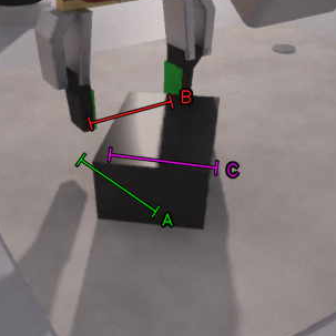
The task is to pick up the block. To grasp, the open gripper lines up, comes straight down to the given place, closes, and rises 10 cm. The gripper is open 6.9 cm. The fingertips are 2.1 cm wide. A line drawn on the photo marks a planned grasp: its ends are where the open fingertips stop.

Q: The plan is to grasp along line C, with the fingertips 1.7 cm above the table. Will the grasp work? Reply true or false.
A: true
